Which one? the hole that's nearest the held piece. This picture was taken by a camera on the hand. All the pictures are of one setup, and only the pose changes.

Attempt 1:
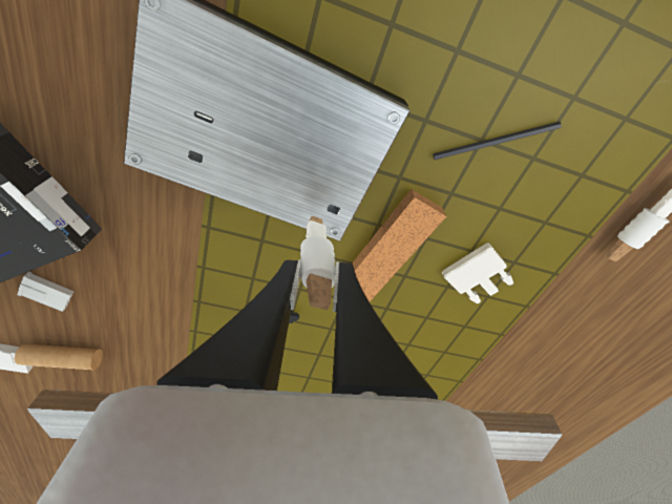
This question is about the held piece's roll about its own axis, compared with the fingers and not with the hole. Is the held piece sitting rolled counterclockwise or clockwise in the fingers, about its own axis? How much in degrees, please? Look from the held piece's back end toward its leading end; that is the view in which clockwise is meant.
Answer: Clockwise, 23°
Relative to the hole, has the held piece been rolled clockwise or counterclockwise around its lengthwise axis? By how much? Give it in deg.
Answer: Clockwise, 1°
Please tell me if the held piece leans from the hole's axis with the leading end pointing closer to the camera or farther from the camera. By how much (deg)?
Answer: Closer, 1°
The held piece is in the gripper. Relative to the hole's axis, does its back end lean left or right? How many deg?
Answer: Right, 4°
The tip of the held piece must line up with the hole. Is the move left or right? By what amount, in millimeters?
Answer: Right, 9 mm
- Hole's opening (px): (333, 209)
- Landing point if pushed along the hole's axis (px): (316, 209)
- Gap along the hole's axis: 11 mm

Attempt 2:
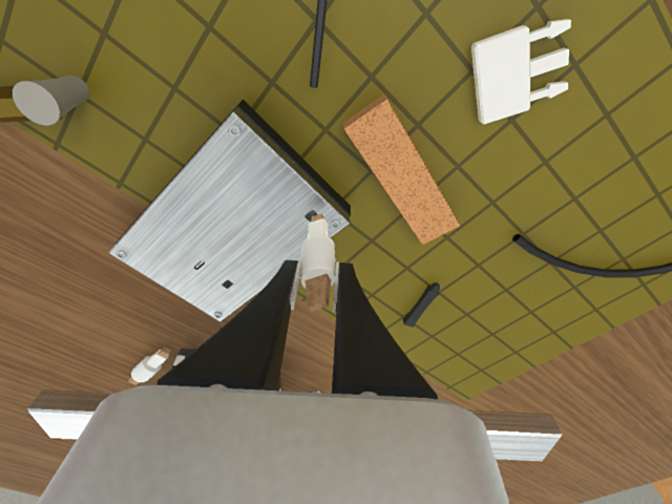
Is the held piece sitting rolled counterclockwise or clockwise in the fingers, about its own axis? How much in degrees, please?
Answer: Counterclockwise, 24°
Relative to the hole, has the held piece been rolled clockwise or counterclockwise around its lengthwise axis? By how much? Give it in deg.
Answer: Clockwise, 20°
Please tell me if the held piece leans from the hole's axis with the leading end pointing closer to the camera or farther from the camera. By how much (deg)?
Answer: Closer, 3°
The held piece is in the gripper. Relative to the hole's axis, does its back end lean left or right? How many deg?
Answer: Right, 3°
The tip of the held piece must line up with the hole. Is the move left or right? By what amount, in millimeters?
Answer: Left, 4 mm
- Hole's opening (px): (311, 216)
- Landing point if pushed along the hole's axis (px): (318, 210)
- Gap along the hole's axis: 8 mm

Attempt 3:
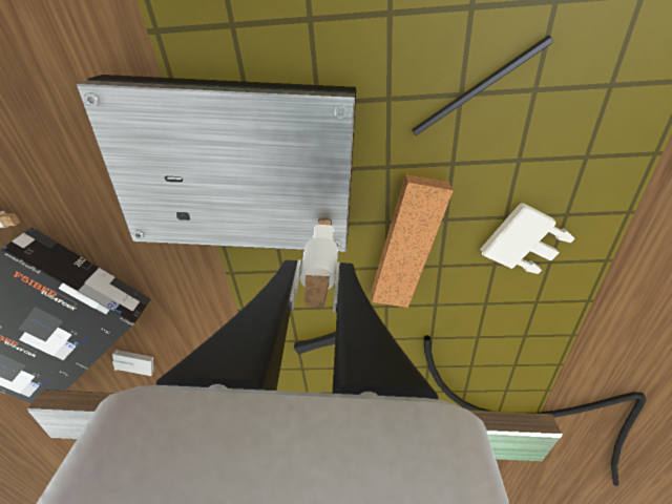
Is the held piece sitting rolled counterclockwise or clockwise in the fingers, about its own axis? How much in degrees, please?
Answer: 0°
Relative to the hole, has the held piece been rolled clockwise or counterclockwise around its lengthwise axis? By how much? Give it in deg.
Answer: 0°
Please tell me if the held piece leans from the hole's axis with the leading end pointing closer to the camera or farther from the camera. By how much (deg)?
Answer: 0°
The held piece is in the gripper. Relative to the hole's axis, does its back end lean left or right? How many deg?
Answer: 0°
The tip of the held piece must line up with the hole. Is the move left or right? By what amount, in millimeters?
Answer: 0 mm
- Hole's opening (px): (324, 223)
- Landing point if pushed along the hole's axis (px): (324, 223)
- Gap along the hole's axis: 0 mm

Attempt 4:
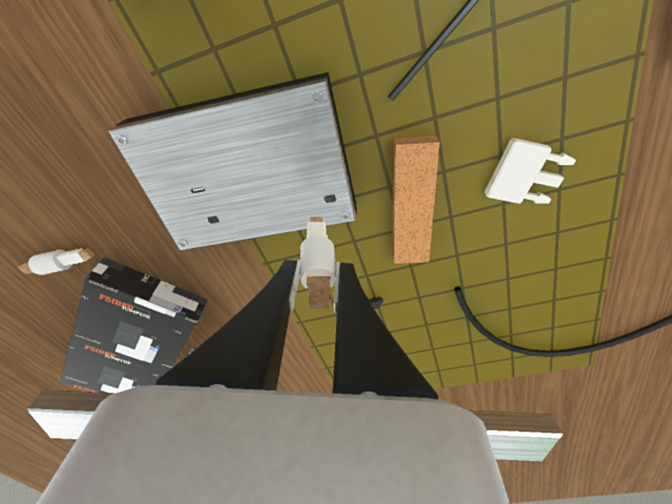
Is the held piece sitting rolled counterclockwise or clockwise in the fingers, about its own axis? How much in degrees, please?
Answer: 0°
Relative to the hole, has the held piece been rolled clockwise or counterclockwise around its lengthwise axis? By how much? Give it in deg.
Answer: Clockwise, 14°
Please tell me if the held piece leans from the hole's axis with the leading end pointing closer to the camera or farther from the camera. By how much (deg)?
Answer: Closer, 1°
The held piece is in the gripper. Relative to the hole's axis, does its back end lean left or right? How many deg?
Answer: Right, 6°
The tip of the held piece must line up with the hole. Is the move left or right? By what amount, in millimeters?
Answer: Right, 6 mm
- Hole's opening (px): (330, 199)
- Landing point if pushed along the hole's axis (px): (319, 194)
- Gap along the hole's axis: 27 mm

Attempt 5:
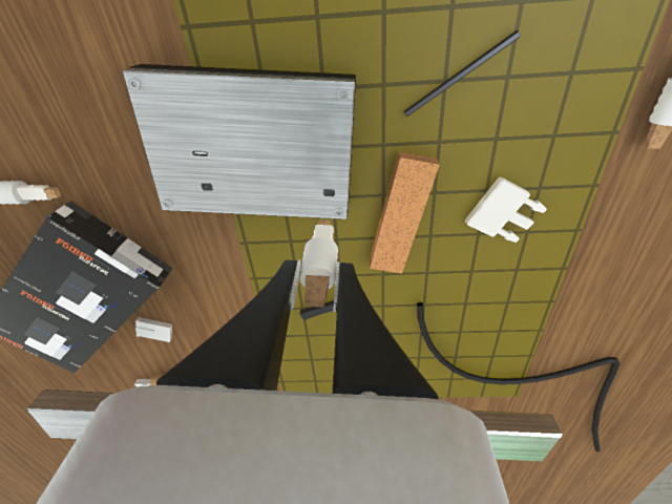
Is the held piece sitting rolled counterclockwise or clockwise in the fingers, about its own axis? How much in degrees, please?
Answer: 0°
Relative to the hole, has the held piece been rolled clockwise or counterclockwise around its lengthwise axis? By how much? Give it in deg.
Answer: 0°
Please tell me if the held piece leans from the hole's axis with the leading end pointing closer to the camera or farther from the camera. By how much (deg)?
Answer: 0°
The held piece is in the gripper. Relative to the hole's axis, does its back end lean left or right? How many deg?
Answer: 0°
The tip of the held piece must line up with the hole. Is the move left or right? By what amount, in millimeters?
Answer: 0 mm
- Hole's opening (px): (328, 193)
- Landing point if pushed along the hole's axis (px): (328, 193)
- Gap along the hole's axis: 35 mm

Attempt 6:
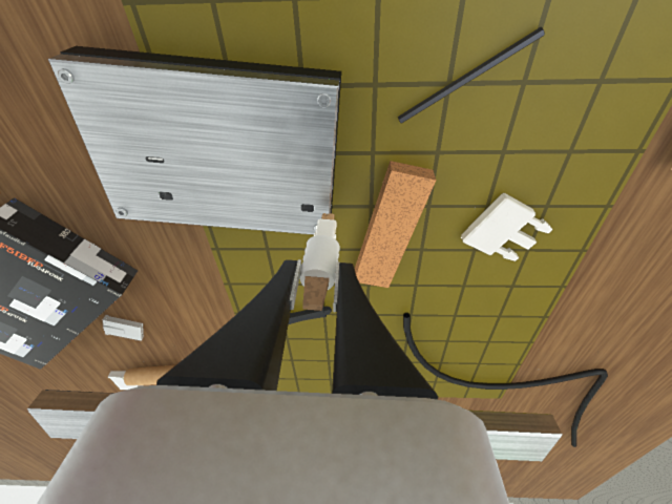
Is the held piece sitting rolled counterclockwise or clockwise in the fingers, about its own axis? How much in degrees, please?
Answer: 0°
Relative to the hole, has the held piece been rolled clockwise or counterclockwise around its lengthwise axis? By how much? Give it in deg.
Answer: Counterclockwise, 2°
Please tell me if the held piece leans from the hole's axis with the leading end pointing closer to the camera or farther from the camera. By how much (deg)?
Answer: 0°
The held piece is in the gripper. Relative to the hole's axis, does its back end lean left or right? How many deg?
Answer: Left, 2°
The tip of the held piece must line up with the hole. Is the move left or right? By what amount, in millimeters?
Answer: Left, 11 mm
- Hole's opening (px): (307, 208)
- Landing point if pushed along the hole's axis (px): (329, 210)
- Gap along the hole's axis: 6 mm

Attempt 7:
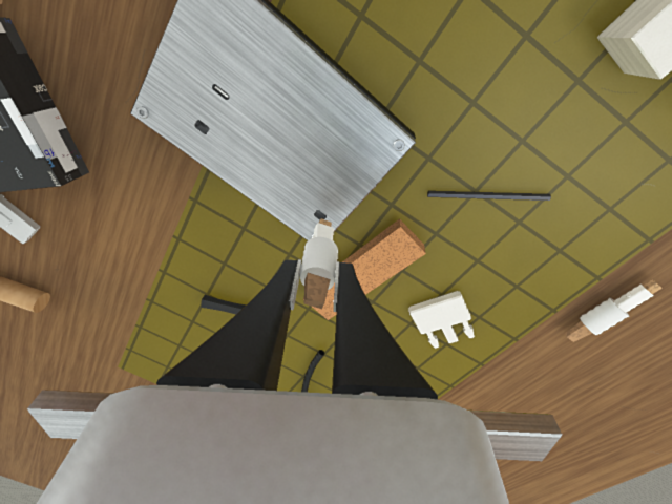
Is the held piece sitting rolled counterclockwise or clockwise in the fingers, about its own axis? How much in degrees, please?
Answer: Clockwise, 18°
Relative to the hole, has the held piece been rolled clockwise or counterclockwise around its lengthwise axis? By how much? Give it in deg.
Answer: Counterclockwise, 18°
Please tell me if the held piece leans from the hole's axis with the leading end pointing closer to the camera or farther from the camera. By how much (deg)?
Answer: Closer, 2°
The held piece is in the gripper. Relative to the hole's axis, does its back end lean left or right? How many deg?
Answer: Right, 5°
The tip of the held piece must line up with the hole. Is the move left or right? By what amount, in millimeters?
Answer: Left, 4 mm
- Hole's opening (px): (320, 216)
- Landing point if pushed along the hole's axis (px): (327, 213)
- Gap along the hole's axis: 11 mm

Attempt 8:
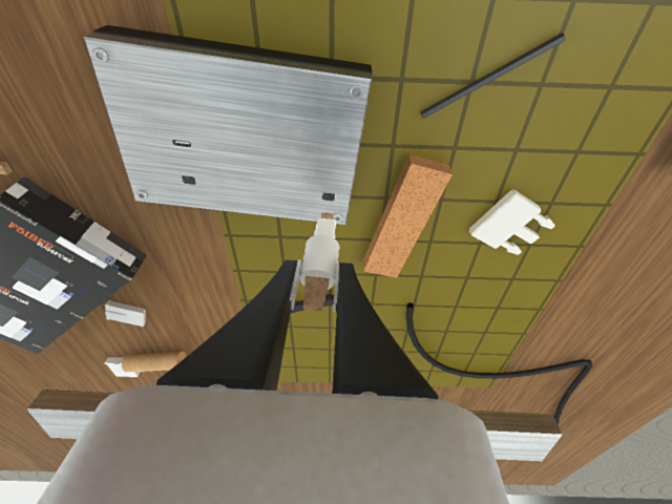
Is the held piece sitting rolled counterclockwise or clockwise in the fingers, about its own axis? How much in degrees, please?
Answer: Clockwise, 2°
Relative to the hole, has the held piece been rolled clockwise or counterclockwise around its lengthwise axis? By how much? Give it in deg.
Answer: Counterclockwise, 3°
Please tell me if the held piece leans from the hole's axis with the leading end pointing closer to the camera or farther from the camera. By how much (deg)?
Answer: 0°
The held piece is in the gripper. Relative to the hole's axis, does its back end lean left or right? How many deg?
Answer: Left, 3°
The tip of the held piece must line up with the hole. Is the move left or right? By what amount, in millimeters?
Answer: 0 mm
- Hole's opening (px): (328, 197)
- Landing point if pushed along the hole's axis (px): (328, 199)
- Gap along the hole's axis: 14 mm
